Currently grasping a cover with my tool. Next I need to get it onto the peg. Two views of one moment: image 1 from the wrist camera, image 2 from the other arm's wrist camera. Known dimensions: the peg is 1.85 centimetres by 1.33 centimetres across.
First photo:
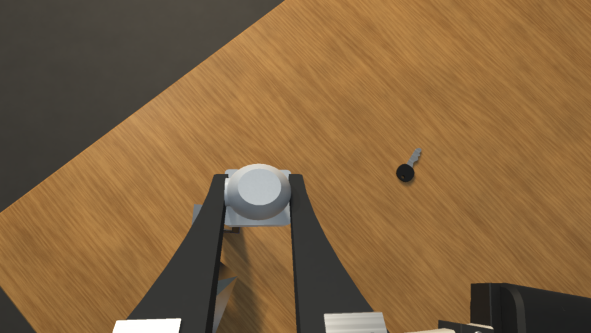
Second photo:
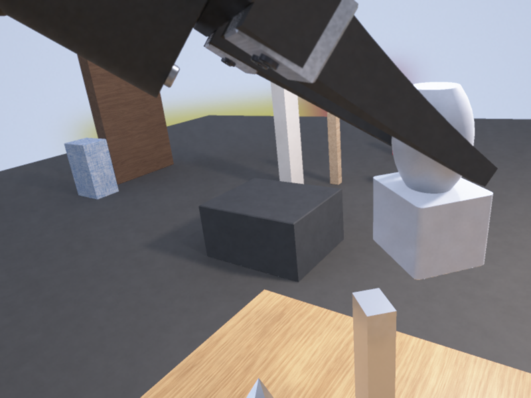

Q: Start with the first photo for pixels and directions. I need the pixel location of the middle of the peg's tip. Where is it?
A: (207, 215)

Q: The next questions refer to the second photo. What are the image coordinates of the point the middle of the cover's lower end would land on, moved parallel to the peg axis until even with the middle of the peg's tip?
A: (420, 344)

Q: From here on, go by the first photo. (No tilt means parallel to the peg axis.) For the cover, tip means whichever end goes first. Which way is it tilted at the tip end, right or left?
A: left

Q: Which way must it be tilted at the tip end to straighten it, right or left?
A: right

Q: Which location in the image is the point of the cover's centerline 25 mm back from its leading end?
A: (258, 196)

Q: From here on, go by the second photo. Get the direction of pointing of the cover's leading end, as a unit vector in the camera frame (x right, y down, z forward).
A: [0.09, 0.92, 0.38]

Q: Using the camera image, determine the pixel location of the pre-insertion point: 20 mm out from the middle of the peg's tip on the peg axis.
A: (373, 262)

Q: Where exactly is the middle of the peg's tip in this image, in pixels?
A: (373, 301)

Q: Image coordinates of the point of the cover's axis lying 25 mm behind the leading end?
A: (428, 183)

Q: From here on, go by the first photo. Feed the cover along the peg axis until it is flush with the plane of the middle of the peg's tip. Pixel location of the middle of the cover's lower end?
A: (258, 209)

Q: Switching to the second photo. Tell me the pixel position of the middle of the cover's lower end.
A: (424, 250)

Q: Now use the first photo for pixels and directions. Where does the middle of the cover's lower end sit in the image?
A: (257, 202)

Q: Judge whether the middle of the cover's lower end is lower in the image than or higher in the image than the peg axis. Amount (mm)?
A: Higher, 4 mm

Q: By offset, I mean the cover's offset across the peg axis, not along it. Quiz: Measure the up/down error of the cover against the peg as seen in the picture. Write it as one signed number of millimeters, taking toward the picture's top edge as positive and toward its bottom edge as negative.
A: +4 mm

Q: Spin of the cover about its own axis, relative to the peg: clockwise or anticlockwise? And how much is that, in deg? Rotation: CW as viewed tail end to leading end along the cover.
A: Anticlockwise, 4°

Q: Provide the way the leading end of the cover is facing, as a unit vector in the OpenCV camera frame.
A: [-0.12, 0.20, 0.97]

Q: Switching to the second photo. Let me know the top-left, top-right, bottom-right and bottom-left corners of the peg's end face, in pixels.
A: (352, 292), (379, 287), (396, 310), (367, 316)

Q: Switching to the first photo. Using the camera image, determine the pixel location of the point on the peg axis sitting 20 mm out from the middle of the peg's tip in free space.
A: (202, 213)

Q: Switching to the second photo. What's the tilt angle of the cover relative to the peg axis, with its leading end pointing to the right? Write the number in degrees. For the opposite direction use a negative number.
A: -1
